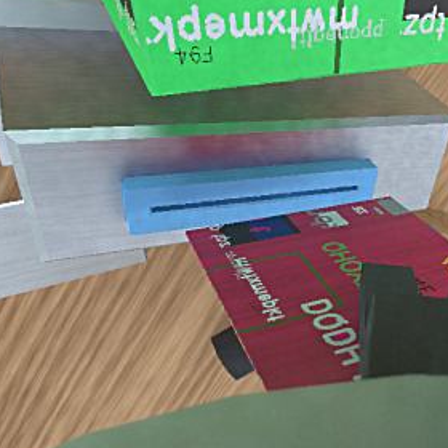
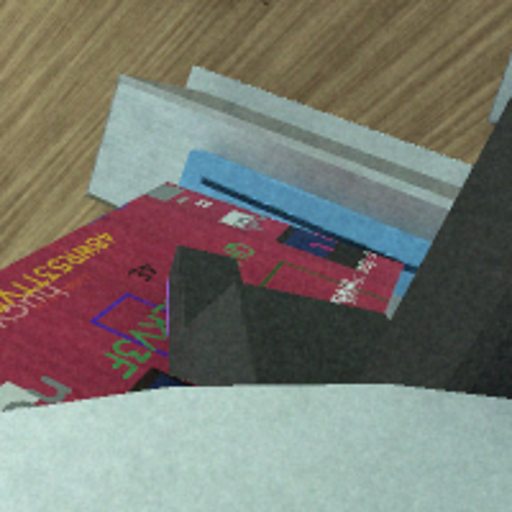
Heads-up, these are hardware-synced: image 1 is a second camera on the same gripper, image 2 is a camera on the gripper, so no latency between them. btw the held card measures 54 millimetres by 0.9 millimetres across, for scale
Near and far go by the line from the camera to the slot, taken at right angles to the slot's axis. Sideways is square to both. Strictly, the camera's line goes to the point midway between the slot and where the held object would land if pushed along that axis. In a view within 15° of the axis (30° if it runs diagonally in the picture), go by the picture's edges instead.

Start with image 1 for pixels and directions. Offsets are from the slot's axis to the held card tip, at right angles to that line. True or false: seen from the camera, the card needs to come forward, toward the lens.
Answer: True
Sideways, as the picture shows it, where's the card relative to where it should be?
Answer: Too far right
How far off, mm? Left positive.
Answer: -4.4 mm
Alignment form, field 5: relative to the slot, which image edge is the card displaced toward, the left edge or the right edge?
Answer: Right edge
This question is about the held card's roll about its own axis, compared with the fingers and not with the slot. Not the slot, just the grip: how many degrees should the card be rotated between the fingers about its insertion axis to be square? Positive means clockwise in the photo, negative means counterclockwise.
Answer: 4°
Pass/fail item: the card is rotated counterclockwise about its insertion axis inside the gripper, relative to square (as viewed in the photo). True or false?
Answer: True
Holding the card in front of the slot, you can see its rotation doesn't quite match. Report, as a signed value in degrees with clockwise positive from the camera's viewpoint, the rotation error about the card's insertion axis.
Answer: -4 degrees
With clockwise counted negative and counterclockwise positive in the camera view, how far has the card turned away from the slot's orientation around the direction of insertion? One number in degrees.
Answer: +4°
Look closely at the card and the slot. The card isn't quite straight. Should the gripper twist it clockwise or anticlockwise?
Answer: clockwise
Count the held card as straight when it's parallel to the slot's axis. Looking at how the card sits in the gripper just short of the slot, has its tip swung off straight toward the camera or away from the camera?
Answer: Its tip has swung 10° away from the camera.
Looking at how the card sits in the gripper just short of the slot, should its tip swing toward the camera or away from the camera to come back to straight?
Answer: Its tip should swing 10° toward the camera.
